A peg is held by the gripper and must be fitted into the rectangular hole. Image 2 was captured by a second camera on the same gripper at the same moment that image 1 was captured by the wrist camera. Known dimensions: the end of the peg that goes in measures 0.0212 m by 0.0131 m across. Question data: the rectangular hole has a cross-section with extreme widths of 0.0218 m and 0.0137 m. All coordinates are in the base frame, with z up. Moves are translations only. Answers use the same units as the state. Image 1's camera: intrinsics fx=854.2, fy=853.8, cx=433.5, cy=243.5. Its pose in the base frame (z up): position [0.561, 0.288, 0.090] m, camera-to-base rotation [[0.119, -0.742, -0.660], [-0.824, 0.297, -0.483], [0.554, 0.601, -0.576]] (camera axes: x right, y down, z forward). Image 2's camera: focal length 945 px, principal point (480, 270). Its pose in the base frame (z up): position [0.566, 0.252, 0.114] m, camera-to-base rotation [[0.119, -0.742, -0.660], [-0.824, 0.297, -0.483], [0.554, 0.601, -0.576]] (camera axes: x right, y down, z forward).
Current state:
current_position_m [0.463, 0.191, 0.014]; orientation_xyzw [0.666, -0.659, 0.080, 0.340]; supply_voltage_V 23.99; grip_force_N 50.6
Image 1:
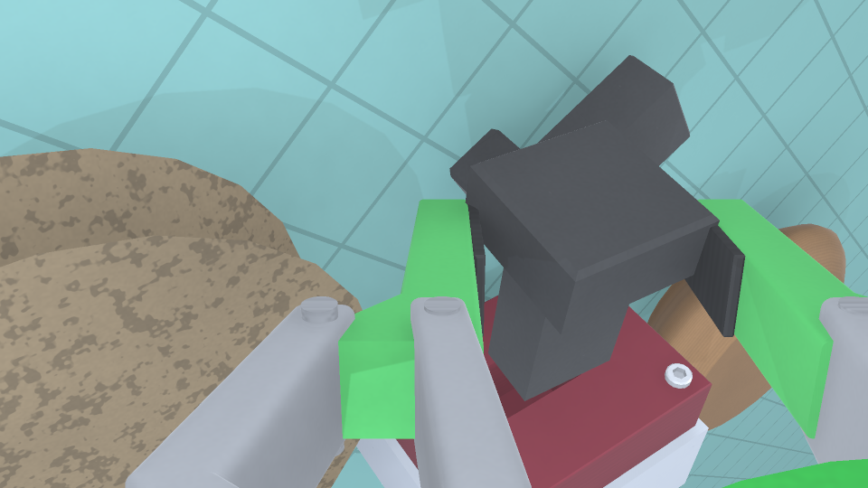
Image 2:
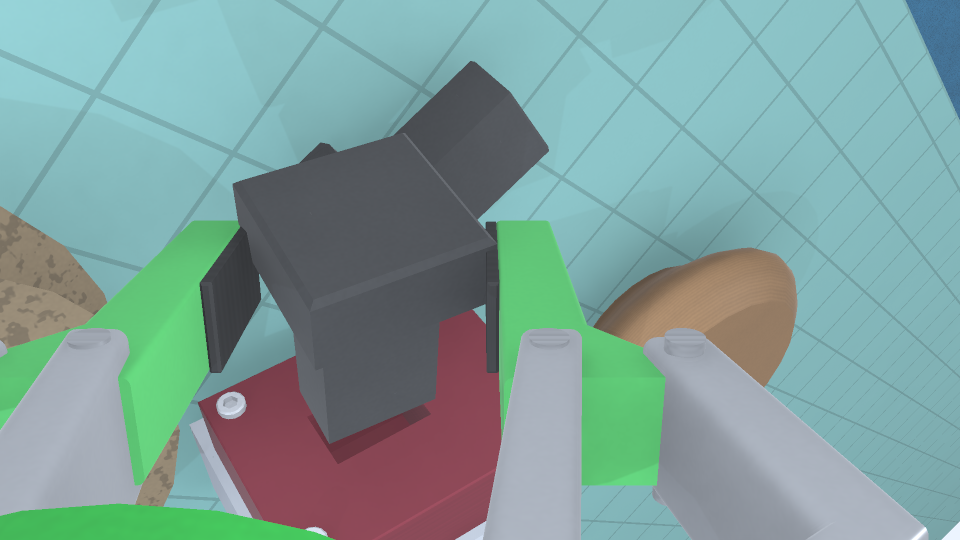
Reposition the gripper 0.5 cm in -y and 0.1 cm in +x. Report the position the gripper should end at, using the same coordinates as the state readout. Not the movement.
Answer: [0.464, 0.186, 0.014]
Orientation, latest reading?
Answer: [0.666, -0.659, 0.080, 0.340]
